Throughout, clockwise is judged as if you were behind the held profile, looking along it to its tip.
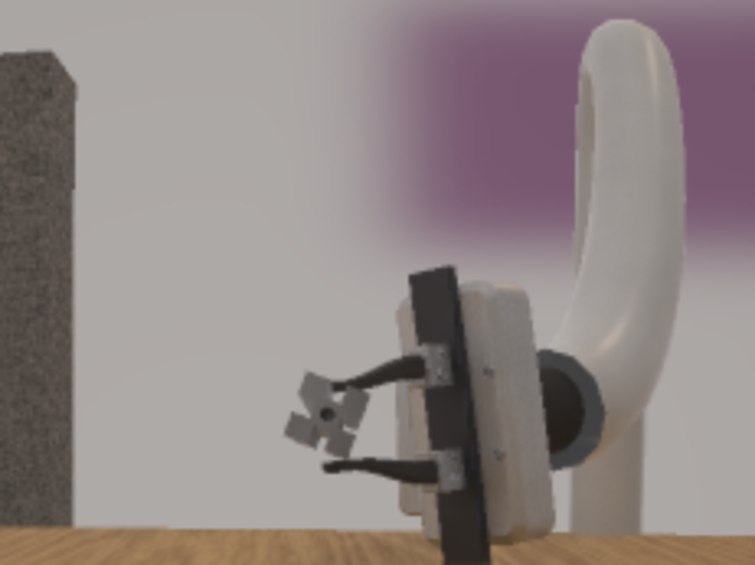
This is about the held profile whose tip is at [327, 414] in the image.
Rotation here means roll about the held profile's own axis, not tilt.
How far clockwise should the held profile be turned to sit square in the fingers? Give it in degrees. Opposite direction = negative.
27
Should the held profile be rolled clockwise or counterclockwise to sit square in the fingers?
clockwise
